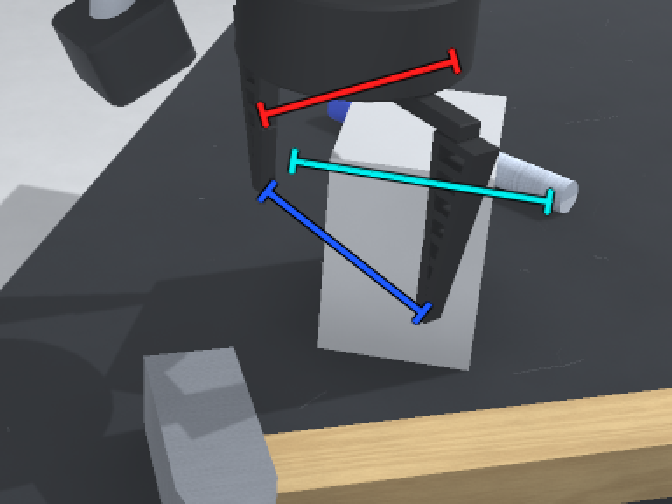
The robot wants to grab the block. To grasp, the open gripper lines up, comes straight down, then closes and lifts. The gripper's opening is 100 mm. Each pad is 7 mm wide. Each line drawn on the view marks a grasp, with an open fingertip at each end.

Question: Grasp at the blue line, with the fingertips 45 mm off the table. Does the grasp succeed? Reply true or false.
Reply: false
